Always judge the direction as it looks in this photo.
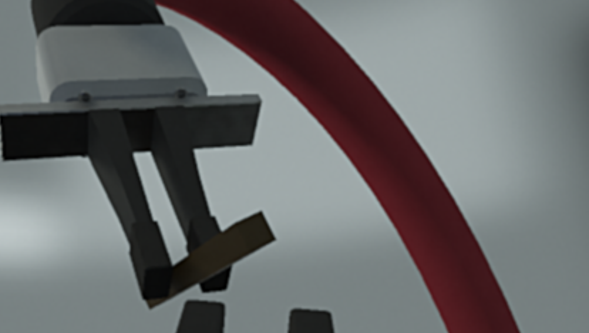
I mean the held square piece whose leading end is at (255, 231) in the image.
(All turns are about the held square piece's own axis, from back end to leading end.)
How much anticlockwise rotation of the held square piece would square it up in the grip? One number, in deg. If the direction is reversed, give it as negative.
-19
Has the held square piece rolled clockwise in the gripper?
No
